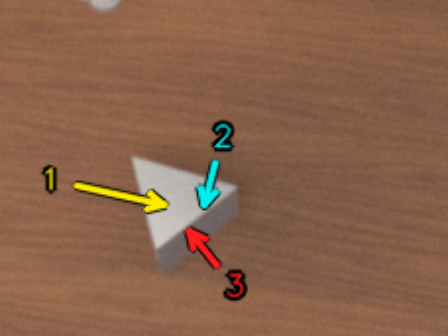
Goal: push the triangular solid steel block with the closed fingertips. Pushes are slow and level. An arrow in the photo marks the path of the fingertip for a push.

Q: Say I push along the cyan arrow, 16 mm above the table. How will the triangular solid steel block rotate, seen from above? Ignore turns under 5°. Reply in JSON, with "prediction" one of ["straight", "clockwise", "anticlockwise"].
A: {"prediction": "clockwise"}
